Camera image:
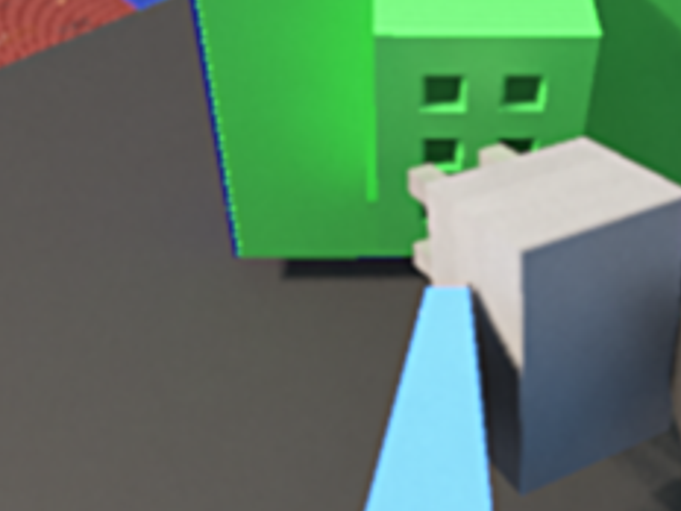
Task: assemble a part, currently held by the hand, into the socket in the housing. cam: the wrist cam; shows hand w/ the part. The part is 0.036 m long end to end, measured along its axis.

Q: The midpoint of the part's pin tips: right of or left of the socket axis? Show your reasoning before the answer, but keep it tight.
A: Leading end at (459, 239), socket at (478, 153)
Gap along the axis ≈ 13.8 mm
Pushed straight in, it lands at (454, 179)
Its miss has a component of 25.4 px left
Scale that way ≈ 6.21 px/mm
Offset = 25.4 / 6.21 = 4.1 mm
Answer: left

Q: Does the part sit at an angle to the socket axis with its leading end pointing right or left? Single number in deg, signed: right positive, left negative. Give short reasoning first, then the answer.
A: Leading end at (459, 239)
30 mm back along its center line: (576, 329)
If it were straight, that would be at (471, 400)
The difference has a component of 109.6 px right
At about 7.58 px/mm, that's 109.6 / 7.58 = 14.5 mm
Its rear end leans asin(14.5 / 30) = 29° that way, so its leading end points left
Answer: -29

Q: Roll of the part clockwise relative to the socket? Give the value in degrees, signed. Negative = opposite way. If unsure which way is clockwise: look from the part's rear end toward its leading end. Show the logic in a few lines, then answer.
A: Across its leading end, its midline runs from (415, 254) to (502, 226)
Matched to the socket, that would run from (415, 254) to (502, 226)
So it's rolled about 0°
Answer: 0

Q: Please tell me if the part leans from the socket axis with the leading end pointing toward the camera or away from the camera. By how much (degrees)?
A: away, 16 degrees

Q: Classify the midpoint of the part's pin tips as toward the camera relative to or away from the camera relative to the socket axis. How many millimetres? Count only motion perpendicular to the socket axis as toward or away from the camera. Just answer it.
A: away, 4.9 mm
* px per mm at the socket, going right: 6.3
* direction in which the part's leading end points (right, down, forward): [-0.49, -0.42, 0.77]
